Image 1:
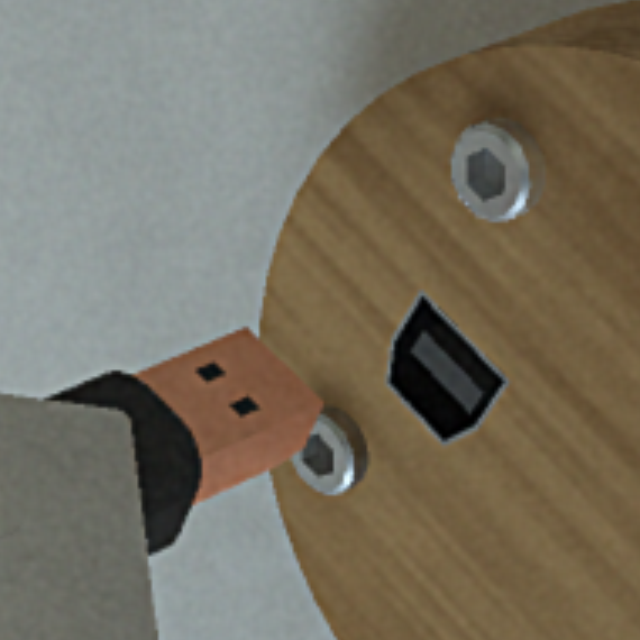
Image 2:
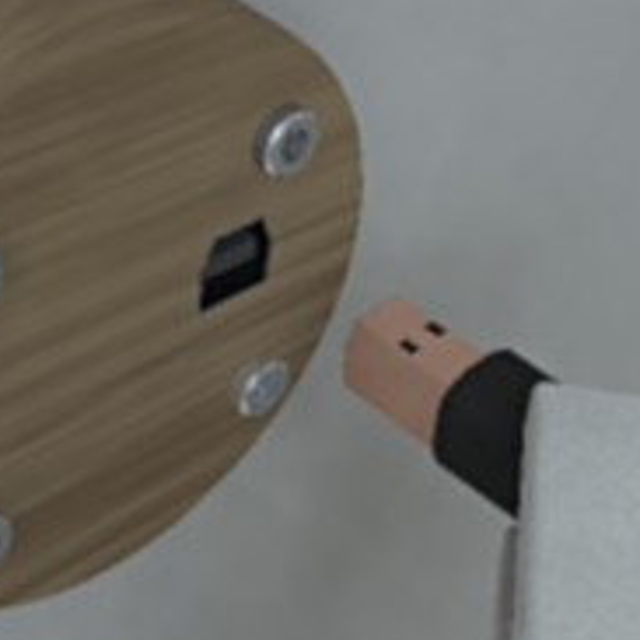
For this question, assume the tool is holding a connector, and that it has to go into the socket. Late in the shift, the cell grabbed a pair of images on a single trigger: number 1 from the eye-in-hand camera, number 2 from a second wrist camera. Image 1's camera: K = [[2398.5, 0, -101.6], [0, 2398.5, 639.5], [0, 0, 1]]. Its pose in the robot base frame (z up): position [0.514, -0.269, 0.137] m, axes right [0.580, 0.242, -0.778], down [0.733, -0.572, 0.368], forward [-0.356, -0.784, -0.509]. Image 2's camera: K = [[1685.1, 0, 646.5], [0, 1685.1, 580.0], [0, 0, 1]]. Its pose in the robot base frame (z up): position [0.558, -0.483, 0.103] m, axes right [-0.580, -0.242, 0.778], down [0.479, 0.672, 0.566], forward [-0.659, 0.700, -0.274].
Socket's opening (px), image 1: (439, 375)
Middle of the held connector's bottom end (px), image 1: (270, 401)
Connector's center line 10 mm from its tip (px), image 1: (164, 448)
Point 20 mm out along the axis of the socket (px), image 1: (241, 468)
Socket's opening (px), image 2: (235, 263)
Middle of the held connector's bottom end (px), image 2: (372, 334)
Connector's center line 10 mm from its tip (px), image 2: (453, 392)
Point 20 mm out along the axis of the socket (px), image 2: (393, 376)
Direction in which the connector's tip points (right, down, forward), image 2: [-0.78, -0.56, 0.27]
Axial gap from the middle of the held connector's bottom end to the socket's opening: 14.4 mm
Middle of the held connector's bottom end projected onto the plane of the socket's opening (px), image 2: (261, 255)
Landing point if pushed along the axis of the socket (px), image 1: (411, 337)
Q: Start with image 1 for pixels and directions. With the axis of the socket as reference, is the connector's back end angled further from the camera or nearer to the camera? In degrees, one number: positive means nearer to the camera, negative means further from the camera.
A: -0.2
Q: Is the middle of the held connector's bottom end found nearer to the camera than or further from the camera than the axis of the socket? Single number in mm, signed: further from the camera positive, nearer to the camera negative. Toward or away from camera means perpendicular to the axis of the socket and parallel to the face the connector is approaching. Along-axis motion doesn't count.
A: 0.9
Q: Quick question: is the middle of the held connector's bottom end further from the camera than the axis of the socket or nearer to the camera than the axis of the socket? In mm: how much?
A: Further, 0.9 mm
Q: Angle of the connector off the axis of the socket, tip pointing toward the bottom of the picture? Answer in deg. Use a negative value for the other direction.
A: 0.3
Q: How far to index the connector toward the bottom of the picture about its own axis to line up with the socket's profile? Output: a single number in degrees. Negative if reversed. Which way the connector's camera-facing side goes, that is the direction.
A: 4.7
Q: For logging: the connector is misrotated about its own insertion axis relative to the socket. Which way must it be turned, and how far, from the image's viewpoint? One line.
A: clockwise 4.7 degrees
